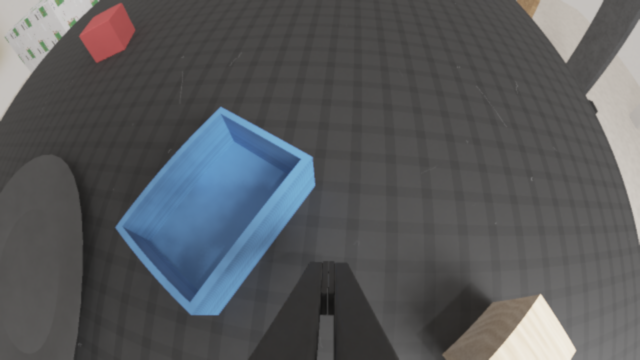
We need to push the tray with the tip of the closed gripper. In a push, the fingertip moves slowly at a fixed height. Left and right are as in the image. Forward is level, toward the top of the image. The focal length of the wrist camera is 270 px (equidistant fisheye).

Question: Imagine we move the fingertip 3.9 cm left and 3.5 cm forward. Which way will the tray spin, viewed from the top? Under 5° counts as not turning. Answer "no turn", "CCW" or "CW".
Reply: CCW

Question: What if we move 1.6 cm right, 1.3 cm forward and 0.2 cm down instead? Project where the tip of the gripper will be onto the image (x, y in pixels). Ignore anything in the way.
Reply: (363, 244)
